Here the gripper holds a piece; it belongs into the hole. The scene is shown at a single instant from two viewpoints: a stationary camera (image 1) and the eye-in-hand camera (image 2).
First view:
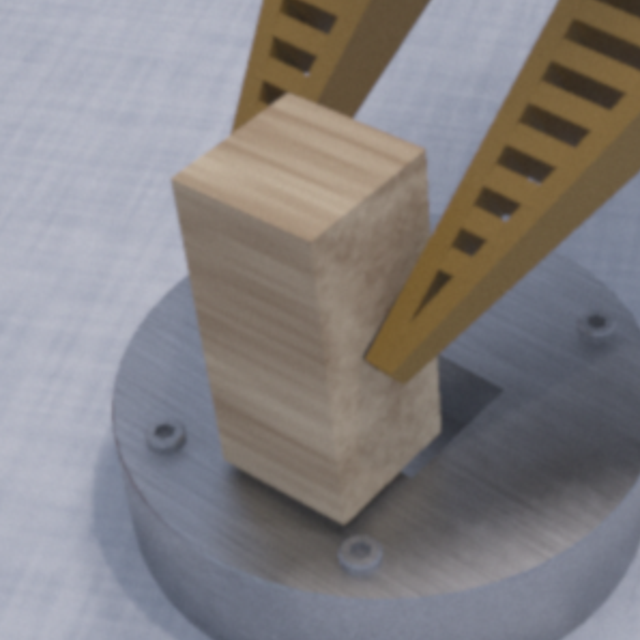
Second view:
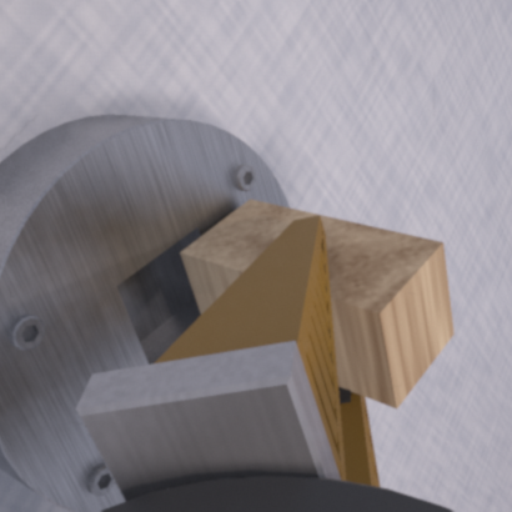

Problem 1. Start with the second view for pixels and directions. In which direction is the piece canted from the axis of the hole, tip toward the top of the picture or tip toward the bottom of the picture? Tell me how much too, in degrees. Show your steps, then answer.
Tip at (229, 266)
50 mm back along its center line: (414, 323)
If it were straight, that would be at (413, 312)
The difference has a component of 9.9 px toward the bottom of the picture
At about 5.2 px/mm, that's 9.9 / 5.2 = 1.9 mm
Its rear end leans asin(1.9 / 50) = 2° that way, so its tip points toward the top of the picture
So: Up, 2 deg
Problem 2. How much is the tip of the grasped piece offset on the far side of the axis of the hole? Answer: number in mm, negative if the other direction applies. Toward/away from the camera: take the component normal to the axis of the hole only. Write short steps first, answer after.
The second view: tip at (229, 266), hole at (176, 300)
The first view: tip at (332, 445), hole at (399, 399)
Let g be the gap along the axis, d the offset away from the second view's camera, and s the offset downward in the second view
s ≈ -10.5 mm
In the second view it looks 9.3 mm out along the axis: 0.69 g + 0.73 d + 0.03 s = 9.3
In the first view it looks -10.3 mm across the axis (right is positive): -1.0 d - 0.1 s = -10.3
Solving: g = 1.9 mm, d = 11.4 mm
So: 11.4
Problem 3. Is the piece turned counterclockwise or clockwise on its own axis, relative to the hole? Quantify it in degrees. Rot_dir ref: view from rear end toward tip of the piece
Counterclockwise, 1 deg
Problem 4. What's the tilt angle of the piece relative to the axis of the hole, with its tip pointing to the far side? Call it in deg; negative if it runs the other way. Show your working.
If it were straight, the piece would be seen about 47° from end-on
It's seen about 49° from end-on
Its rear end leans 49 - 47 = 2° to the far side, so its tip points to the near side
So: -2
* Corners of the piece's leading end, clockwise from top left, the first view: (223, 459), (322, 372), (440, 431), (344, 524)
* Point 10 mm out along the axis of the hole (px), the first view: (398, 352)
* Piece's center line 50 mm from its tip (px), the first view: (300, 171)
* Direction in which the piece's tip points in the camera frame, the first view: [0.03, 0.69, 0.73]
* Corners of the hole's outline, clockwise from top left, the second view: (116, 286), (197, 226), (226, 312), (153, 375)
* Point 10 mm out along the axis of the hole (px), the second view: (207, 309)
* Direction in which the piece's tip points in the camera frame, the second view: [-0.79, -0.18, 0.59]
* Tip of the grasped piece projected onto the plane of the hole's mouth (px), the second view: (223, 265)
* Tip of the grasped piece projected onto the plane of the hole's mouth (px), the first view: (333, 454)
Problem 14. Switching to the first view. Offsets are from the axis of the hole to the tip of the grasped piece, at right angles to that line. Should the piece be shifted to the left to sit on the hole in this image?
No
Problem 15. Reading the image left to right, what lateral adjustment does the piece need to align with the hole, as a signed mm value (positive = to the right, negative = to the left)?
+10.6 mm
